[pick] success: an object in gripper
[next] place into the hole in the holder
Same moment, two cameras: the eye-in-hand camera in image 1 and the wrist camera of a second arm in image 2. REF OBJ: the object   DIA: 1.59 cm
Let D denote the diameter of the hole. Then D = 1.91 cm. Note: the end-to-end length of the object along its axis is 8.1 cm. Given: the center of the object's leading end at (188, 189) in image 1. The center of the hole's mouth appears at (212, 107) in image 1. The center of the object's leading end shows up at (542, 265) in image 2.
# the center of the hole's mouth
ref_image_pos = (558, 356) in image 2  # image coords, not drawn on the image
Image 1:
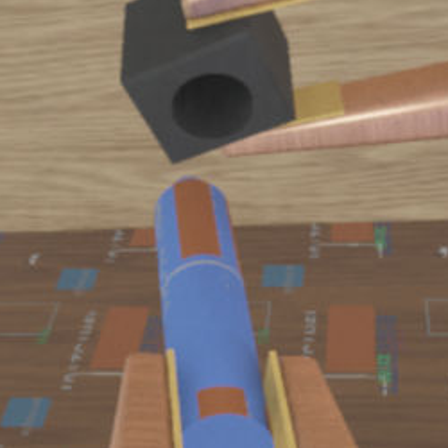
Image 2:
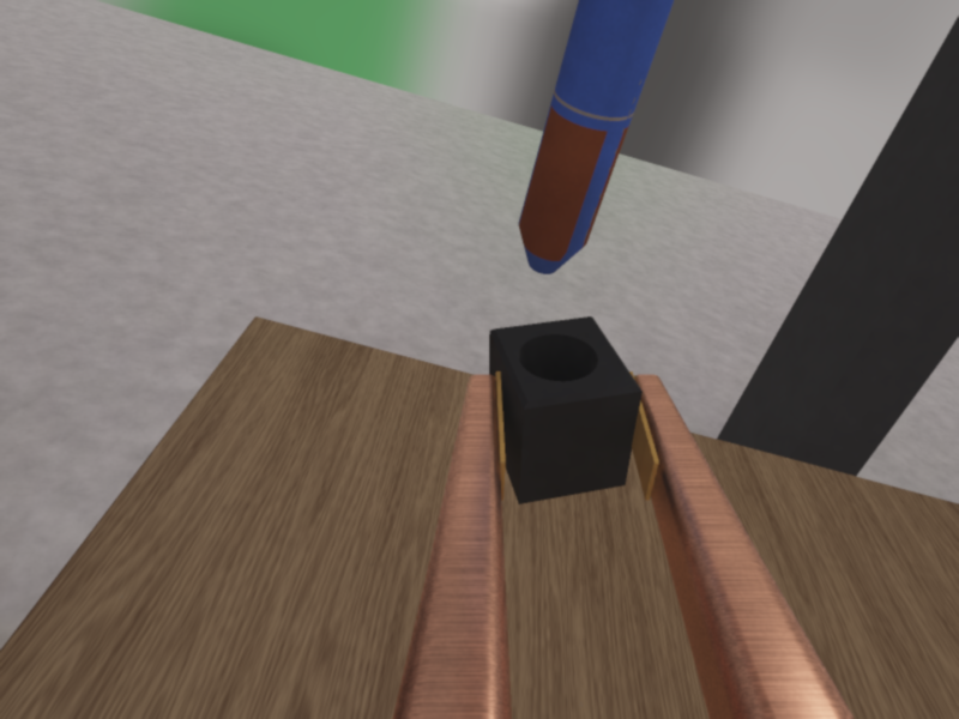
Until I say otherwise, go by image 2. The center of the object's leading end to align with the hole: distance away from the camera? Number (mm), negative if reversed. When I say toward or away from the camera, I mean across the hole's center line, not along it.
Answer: -5.9
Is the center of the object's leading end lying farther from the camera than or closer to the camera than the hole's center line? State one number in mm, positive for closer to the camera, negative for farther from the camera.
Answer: -5.9
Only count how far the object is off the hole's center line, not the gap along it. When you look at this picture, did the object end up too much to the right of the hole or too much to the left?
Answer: left
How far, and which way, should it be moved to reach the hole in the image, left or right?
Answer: 5.3 mm right
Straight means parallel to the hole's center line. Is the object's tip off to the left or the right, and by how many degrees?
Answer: The left, 12°
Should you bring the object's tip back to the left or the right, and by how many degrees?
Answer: The right, 12°
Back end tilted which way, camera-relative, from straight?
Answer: Toward the camera.
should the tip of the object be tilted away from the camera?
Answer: no
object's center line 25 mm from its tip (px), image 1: (197, 253)
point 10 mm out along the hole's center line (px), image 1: (213, 135)
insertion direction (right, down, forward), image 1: [0.08, -0.76, 0.64]
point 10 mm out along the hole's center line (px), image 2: (561, 322)
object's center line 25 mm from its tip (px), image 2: (573, 167)
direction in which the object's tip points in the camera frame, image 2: [-0.19, 0.72, 0.67]
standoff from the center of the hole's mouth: 21.4 mm
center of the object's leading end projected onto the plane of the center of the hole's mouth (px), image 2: (537, 341)
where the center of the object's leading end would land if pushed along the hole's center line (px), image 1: (188, 126)
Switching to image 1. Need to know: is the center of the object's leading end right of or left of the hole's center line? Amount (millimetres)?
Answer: 5.6 mm left
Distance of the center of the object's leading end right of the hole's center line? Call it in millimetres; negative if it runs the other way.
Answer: -5.6
